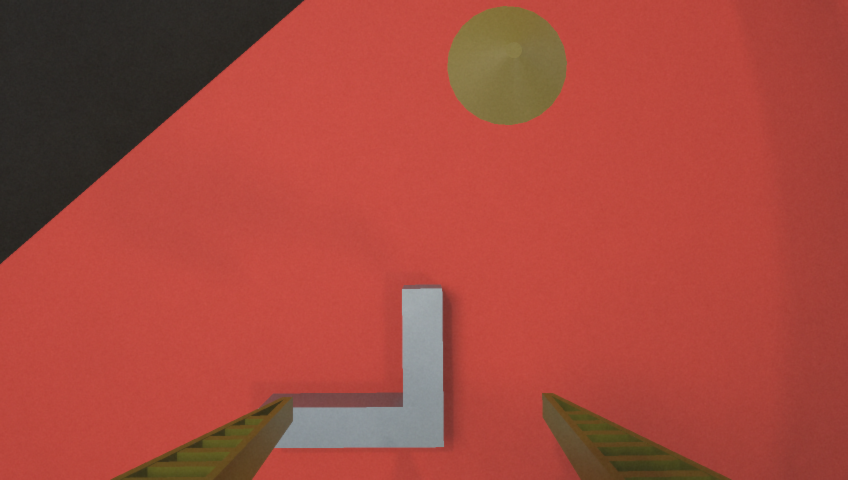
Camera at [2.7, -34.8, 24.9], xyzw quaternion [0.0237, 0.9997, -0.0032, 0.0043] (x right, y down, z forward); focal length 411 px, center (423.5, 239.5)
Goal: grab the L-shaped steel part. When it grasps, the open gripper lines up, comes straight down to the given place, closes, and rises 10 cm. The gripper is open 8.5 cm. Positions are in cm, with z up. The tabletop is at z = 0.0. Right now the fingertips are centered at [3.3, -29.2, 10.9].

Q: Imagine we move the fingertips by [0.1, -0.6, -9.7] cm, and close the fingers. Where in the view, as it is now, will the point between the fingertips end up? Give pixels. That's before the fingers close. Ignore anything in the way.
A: [419, 330]

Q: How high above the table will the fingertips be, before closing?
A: 1.2 cm

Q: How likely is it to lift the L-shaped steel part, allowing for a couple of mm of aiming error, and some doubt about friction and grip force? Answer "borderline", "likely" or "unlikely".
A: borderline
